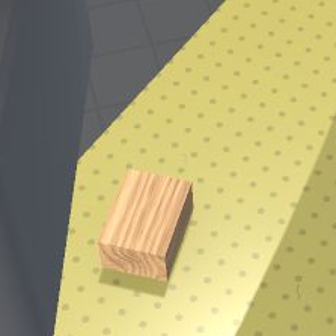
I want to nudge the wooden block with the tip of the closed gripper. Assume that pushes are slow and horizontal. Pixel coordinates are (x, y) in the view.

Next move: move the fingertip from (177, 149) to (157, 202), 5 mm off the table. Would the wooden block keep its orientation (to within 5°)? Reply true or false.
true
